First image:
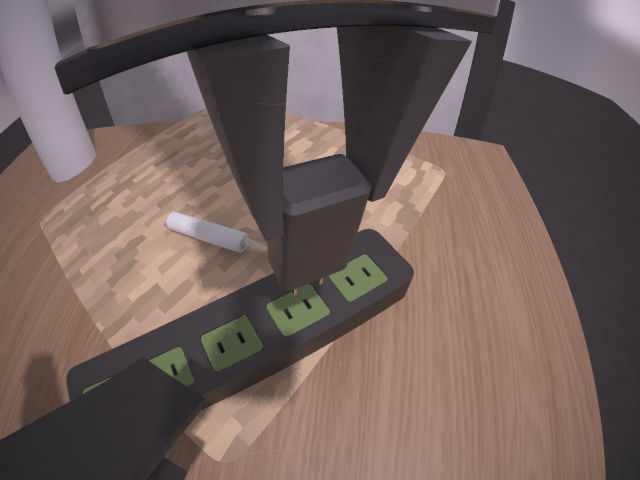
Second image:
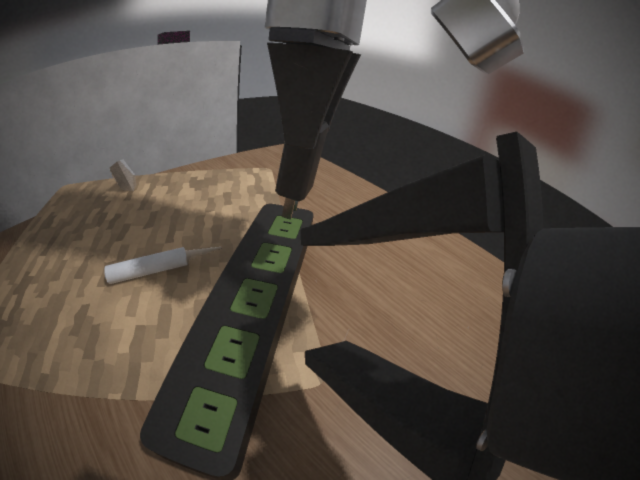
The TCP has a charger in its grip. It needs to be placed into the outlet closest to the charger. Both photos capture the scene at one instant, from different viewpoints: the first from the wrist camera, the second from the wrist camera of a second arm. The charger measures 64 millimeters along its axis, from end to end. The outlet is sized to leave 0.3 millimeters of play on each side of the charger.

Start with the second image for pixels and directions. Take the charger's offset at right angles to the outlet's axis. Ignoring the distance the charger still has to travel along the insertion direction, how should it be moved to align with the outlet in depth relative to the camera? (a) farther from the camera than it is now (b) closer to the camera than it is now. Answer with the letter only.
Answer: a

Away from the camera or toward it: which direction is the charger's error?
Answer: Toward the camera.

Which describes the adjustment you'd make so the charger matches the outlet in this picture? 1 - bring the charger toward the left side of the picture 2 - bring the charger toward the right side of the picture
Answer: 1

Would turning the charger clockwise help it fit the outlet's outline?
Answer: No.

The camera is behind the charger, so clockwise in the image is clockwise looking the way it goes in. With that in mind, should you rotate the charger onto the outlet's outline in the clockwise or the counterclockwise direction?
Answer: Rotate it in the counterclockwise direction.

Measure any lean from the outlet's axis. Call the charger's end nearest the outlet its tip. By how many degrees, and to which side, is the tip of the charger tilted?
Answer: 7° to the left
